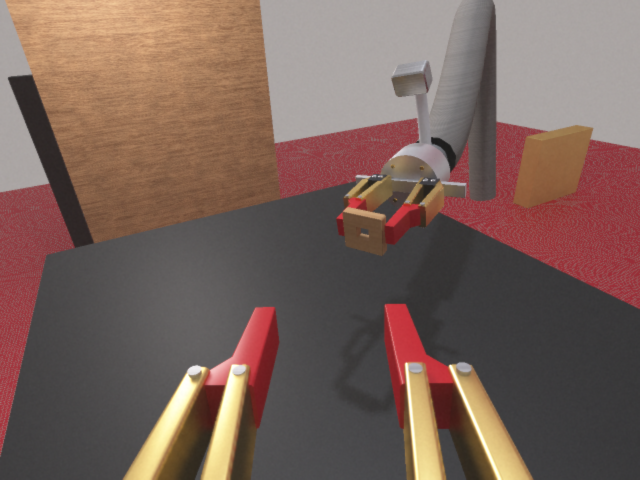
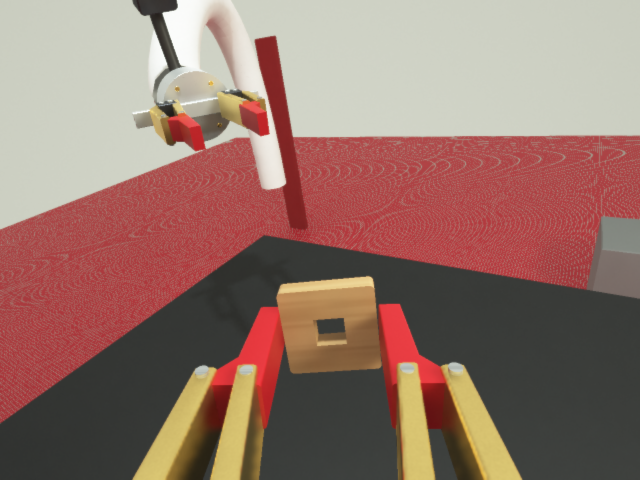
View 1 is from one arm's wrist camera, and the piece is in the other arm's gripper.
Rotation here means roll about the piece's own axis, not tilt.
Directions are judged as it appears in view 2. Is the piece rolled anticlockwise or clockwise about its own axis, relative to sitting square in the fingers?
Anticlockwise
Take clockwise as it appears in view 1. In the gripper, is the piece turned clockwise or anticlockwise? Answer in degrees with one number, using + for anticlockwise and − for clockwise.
-4
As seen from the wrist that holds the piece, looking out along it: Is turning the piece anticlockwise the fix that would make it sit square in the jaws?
No
